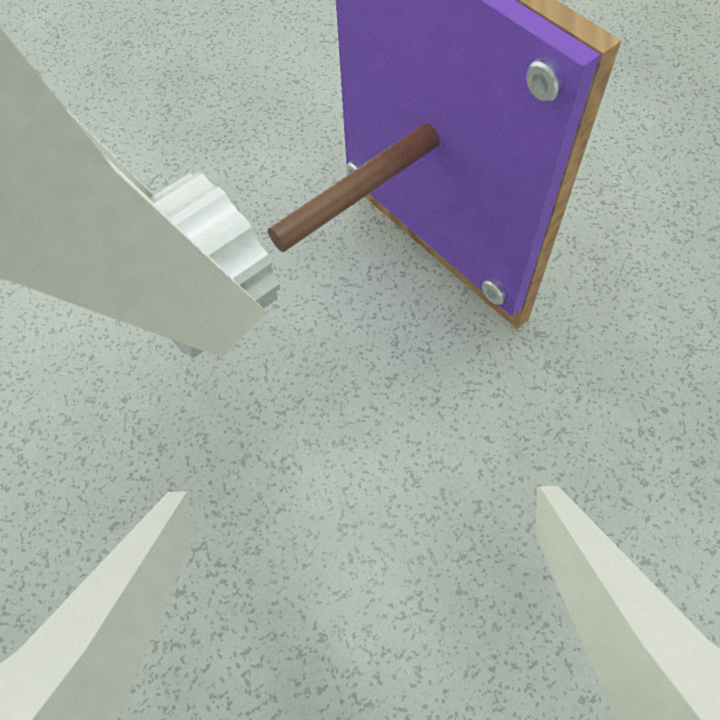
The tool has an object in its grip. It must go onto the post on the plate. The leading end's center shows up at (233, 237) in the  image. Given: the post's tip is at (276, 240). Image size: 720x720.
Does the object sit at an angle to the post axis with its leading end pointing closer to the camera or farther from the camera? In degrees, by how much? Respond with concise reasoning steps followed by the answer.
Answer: If it were straight, the object would be seen about 75° from end-on
It's seen about 75° from end-on
Its rear end leans 75 - 75 = 0°
Answer: 0 deg
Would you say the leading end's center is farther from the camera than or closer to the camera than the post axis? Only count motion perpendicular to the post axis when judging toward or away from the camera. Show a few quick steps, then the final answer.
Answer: Leading end at (233, 237), post at (276, 240)
Gap along the axis ≈ 5.8 mm
Pushed straight on, it lands at (258, 221)
Its miss has a component of 4.8 px farther from the camera
Scale that way ≈ 1.52 px/mm
Offset = 4.8 / 1.52 = 3.2 mm
Answer: farther
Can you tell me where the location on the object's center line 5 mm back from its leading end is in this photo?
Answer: (212, 252)
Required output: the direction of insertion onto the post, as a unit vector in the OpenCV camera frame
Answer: [0.76, -0.59, 0.29]
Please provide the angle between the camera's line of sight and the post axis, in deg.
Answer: 73 deg
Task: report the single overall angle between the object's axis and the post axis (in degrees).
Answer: 0 deg
